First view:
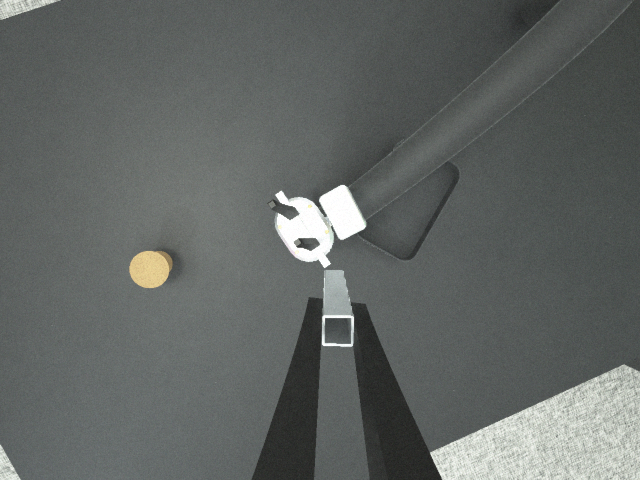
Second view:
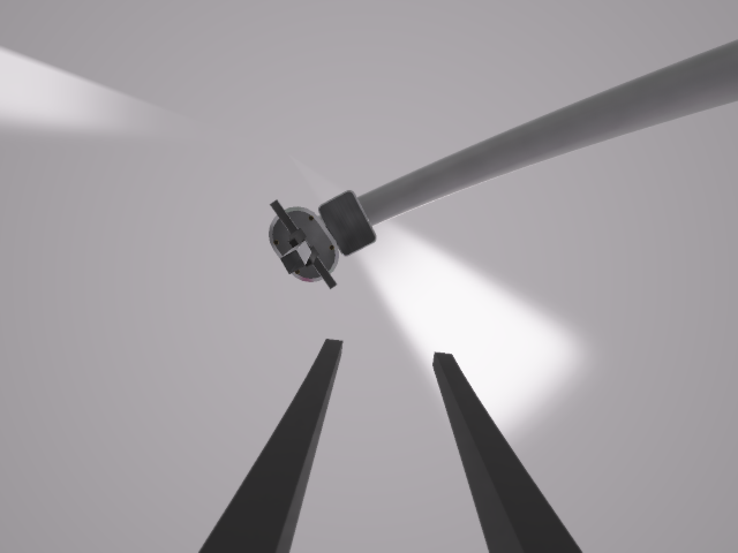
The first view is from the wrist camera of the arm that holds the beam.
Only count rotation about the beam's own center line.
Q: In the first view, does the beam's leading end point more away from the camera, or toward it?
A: Away
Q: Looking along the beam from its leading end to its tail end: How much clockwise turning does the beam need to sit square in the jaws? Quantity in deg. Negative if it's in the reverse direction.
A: -6.2
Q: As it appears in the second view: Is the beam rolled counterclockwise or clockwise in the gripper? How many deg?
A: 6.2° clockwise
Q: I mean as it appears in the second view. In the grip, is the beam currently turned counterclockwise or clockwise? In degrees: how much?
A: 6.2° clockwise
